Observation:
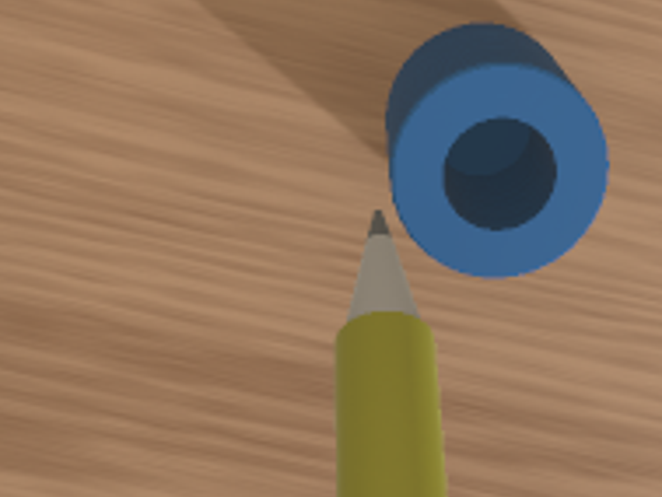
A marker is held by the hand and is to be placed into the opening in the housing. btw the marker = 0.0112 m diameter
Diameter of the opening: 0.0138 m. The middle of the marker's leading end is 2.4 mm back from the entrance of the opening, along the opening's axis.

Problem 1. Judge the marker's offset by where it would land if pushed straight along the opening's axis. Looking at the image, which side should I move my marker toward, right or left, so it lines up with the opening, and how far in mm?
Right, 15 mm
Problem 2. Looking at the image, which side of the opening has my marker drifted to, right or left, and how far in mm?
Left, 15 mm
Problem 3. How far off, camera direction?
1 mm too far from the camera.
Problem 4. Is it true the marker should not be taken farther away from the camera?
Yes
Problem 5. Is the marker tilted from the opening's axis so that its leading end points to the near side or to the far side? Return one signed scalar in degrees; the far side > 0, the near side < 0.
-27
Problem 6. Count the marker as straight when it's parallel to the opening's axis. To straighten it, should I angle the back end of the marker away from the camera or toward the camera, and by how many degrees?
Toward the camera, 27 degrees
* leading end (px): [378, 213]
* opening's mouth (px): [499, 175]
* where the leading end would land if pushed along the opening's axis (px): [377, 207]
